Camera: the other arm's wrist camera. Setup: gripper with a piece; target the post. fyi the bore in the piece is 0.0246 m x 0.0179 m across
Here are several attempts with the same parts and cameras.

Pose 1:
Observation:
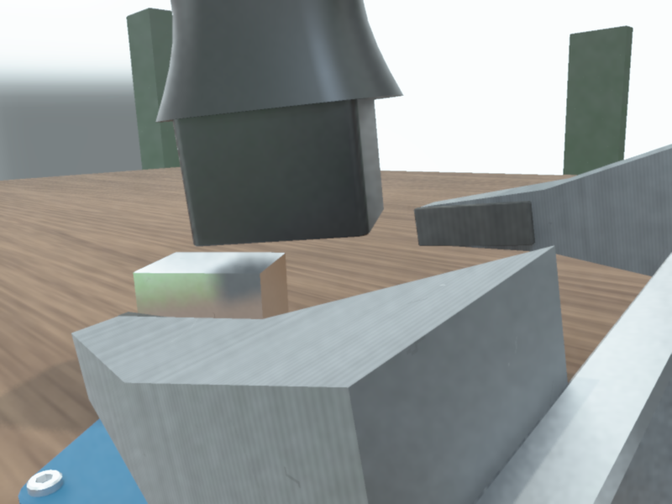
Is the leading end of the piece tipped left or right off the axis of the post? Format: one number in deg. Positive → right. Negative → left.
4
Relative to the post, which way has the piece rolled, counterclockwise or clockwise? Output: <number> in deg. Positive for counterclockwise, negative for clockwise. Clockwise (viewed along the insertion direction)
-1
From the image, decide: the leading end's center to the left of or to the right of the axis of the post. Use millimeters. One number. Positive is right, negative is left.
16.8
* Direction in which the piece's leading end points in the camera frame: [0.10, 0.97, 0.24]

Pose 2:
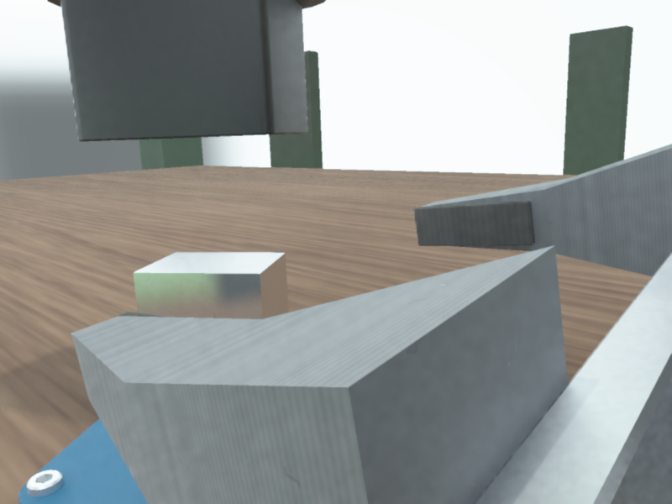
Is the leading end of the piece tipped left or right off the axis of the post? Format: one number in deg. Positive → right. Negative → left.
0
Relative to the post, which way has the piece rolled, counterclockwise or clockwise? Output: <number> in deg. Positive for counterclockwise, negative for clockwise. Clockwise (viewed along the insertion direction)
0
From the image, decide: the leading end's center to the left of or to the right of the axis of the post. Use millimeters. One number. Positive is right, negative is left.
0.0
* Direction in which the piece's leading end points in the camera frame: [0.04, 0.98, 0.21]

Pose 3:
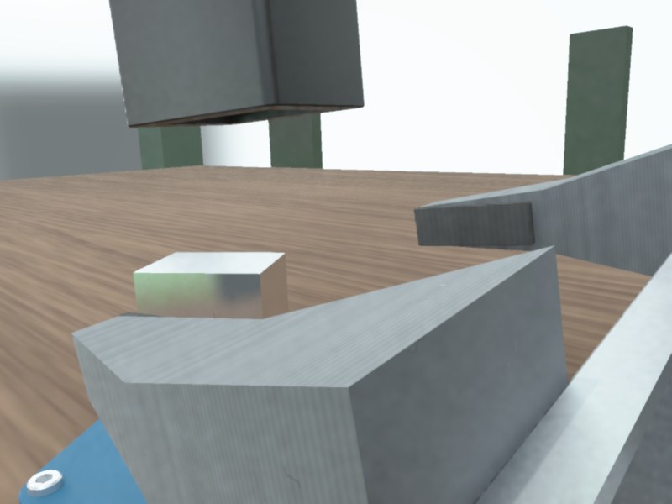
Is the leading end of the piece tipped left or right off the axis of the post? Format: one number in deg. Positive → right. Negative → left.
3
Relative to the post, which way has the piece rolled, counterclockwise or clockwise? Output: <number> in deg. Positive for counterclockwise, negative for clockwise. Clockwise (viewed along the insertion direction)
-23
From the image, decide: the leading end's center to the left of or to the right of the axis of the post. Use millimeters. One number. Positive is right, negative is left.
8.4
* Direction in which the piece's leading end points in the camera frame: [0.09, 0.98, 0.18]

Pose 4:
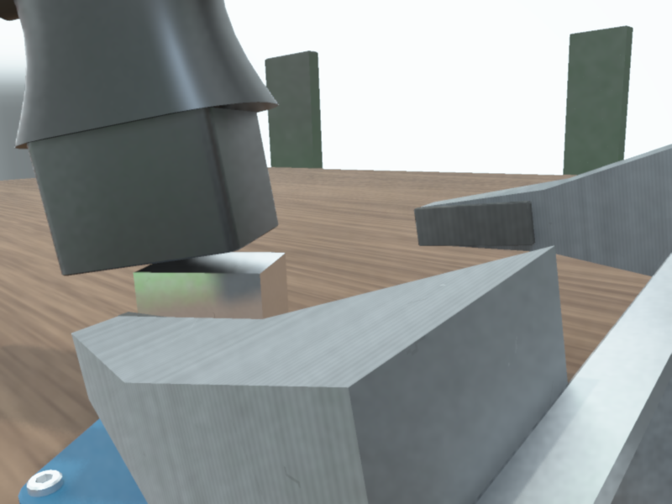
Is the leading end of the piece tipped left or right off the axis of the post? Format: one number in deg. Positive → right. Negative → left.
7
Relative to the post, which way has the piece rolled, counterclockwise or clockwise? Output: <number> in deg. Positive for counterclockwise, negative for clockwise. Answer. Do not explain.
0
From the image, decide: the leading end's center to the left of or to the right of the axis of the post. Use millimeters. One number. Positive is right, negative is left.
-6.3
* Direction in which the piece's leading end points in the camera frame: [0.17, 0.97, 0.18]

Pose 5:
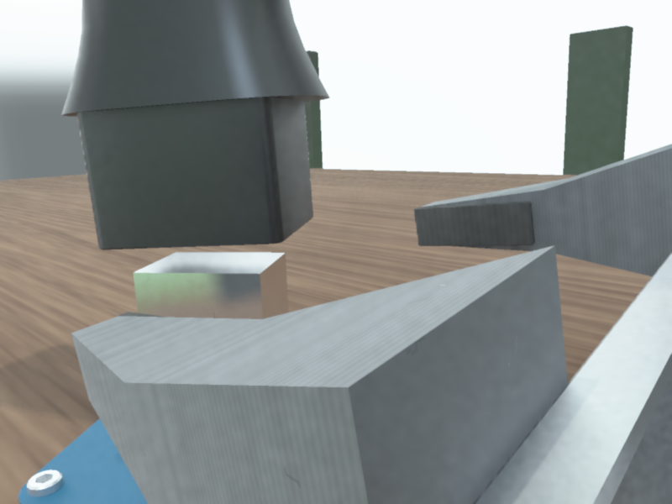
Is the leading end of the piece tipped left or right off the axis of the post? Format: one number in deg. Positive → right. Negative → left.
2
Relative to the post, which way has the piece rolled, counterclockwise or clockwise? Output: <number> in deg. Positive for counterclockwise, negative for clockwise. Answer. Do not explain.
0
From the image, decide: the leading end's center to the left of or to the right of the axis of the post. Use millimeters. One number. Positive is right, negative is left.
0.8
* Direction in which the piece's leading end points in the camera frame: [0.07, 0.97, 0.22]

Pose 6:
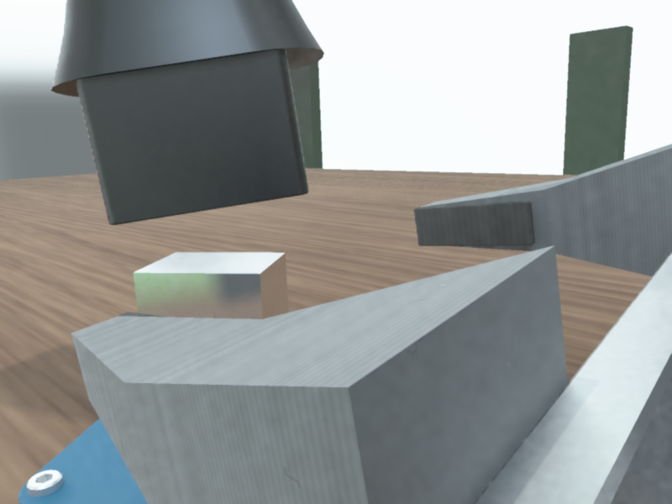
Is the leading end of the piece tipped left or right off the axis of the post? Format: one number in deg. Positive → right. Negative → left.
6
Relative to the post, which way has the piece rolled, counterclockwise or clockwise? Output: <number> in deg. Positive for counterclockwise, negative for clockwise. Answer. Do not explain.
14
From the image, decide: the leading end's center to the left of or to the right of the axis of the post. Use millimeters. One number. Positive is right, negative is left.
2.0
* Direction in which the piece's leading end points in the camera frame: [0.15, 0.97, 0.19]

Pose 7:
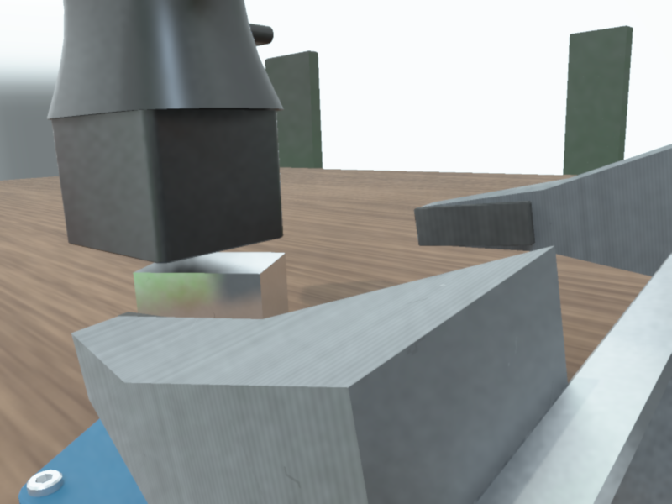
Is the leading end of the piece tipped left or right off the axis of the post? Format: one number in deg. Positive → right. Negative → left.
0
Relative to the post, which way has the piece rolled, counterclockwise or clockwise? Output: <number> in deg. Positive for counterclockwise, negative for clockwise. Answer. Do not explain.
-31
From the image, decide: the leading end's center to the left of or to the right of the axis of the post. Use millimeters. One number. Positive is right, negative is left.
-6.9
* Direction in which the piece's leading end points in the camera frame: [0.04, 0.98, 0.21]

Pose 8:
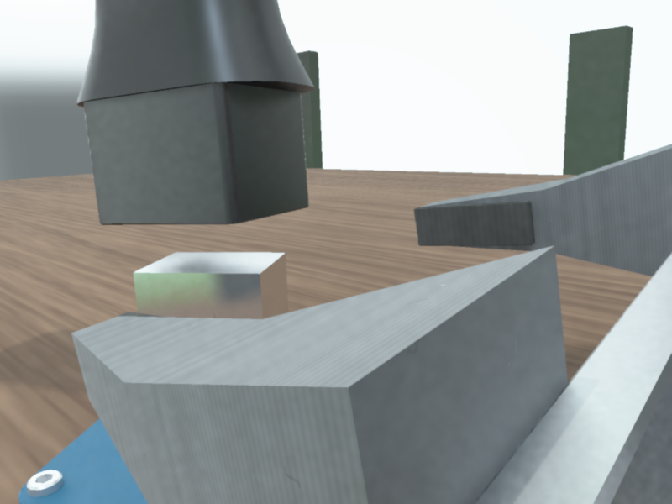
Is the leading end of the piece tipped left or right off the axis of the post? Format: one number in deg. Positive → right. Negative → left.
1
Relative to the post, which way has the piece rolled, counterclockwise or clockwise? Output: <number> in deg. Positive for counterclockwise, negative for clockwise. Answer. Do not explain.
-17
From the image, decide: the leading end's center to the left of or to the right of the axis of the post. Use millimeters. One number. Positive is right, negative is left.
-0.3
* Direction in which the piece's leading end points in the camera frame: [0.06, 0.98, 0.17]
